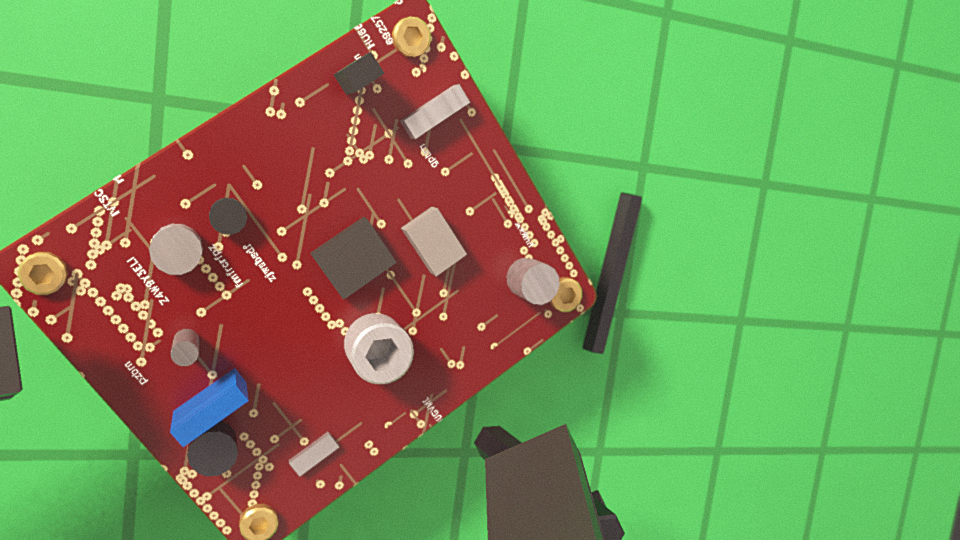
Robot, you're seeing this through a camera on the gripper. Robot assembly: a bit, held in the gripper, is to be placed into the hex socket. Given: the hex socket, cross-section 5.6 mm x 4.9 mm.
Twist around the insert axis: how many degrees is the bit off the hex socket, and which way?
7°, clockwise
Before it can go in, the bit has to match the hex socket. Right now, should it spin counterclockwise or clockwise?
counterclockwise
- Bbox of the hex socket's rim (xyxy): [365, 338, 400, 371]
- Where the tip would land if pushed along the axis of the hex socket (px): [467, 415]
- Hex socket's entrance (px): [383, 354]
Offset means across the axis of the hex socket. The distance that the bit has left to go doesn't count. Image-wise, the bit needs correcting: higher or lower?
Higher
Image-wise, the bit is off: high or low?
Low
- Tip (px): [489, 440]
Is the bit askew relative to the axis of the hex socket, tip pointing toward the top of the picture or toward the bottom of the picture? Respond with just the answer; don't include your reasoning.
Down
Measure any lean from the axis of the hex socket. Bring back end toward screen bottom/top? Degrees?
Toward screen bottom, 3°
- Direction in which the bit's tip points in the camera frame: [-0.36, -0.10, 0.93]
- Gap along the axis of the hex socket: 10.9 mm
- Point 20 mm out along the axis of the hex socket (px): [415, 396]
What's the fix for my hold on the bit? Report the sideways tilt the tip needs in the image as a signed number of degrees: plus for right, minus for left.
2°
